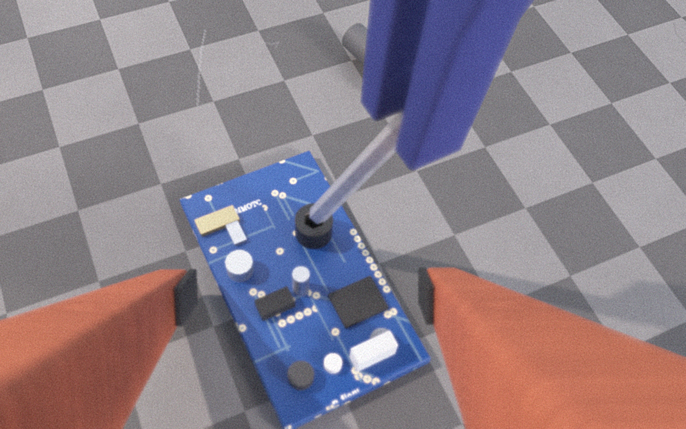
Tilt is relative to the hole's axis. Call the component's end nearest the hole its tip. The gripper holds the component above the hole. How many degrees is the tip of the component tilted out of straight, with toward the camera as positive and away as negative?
-8°
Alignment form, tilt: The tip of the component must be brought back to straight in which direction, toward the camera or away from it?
The tip must be brought back 8° toward the camera.
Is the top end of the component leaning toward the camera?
Yes
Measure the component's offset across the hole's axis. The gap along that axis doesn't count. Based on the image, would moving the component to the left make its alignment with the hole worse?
No
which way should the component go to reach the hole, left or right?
left
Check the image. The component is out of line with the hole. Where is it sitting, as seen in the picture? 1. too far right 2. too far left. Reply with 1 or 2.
1
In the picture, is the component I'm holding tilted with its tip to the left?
Yes
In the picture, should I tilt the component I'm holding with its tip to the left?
No
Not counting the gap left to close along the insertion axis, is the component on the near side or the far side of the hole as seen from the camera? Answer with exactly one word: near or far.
near
